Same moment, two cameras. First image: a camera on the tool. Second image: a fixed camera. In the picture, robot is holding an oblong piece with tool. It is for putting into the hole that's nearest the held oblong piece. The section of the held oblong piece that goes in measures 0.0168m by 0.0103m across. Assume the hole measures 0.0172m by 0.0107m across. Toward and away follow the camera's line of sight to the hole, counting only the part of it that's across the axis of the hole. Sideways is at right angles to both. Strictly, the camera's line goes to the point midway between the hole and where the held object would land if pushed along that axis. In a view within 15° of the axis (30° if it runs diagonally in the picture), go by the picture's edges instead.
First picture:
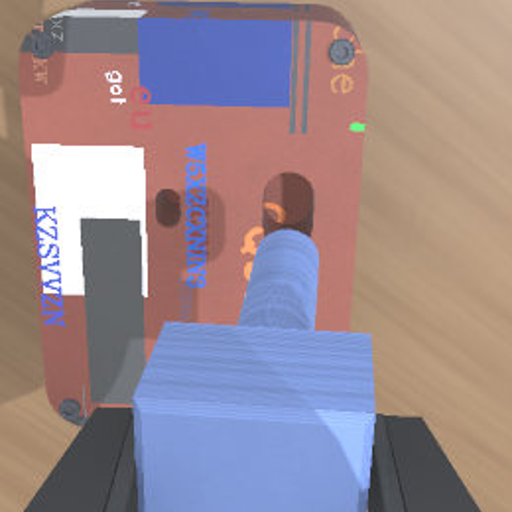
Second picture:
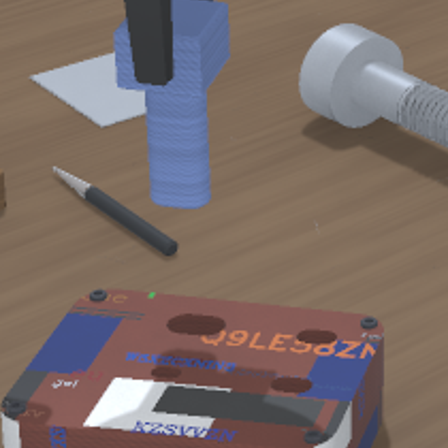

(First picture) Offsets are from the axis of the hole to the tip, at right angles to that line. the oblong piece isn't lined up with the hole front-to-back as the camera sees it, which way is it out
forward, toward the camera
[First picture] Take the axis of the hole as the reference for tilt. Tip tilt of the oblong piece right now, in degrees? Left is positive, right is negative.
-3°
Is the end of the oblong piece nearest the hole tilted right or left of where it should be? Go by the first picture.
right
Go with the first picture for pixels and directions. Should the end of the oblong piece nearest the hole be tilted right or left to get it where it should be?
left
